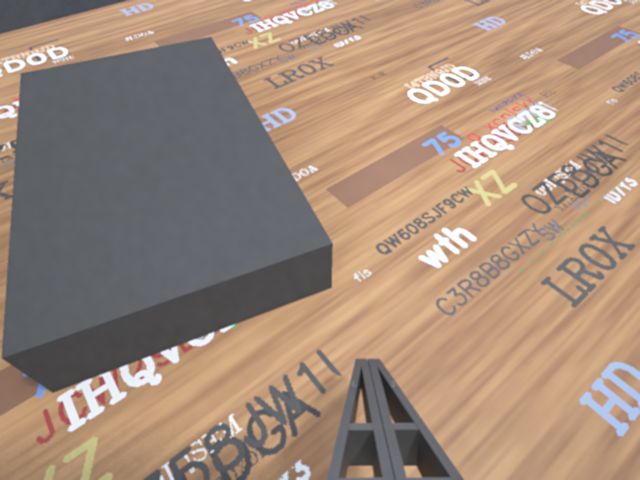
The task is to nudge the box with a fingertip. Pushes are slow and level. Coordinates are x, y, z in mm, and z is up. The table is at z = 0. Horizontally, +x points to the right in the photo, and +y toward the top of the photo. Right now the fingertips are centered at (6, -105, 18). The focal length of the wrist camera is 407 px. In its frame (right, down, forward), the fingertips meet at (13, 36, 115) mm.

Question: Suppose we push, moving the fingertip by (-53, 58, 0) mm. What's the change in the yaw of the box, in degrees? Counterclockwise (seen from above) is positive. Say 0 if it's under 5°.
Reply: 0

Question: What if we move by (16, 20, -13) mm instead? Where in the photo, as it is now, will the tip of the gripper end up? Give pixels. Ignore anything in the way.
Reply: (408, 327)

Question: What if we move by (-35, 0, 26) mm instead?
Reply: (225, 326)
